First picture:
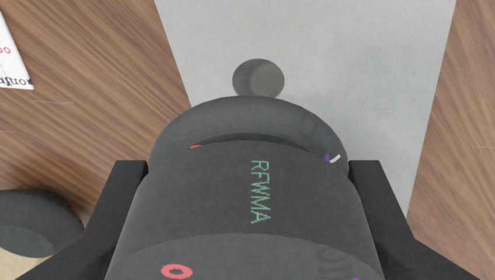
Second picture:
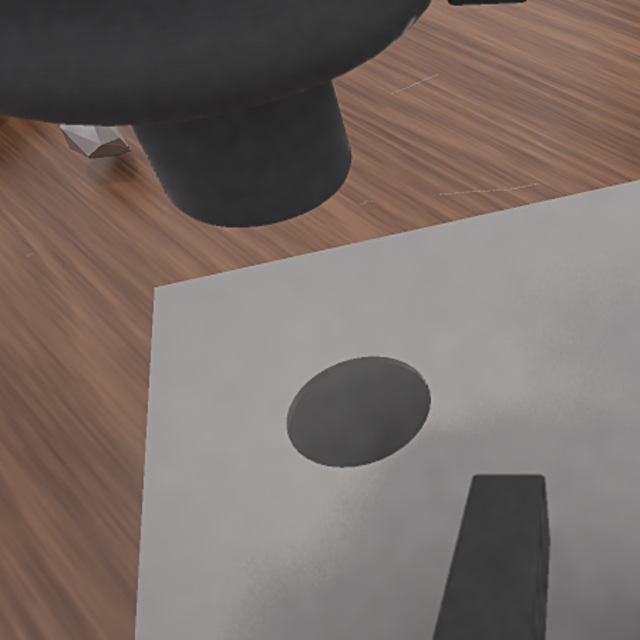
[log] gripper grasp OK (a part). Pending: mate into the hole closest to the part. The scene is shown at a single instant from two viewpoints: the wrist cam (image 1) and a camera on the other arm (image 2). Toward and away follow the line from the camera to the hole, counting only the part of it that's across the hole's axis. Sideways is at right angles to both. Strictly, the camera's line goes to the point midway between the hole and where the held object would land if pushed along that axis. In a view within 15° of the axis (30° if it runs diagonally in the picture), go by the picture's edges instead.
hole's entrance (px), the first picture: (258, 82)
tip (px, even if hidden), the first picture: (249, 123)
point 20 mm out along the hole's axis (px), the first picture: (256, 107)
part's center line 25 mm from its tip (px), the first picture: (248, 175)
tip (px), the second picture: (263, 174)
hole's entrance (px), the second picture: (359, 408)
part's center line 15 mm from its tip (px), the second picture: (220, 66)
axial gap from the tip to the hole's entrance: 41 mm
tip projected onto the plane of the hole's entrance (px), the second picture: (349, 375)
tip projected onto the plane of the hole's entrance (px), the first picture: (254, 67)
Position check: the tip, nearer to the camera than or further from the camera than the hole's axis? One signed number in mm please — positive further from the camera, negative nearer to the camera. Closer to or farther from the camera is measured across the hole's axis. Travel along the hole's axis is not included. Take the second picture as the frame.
8
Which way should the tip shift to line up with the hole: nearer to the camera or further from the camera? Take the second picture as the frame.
nearer
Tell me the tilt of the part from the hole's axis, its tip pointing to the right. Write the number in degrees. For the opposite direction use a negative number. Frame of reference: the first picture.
-2
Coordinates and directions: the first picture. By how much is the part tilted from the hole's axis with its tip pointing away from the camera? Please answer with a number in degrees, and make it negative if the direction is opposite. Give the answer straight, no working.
0
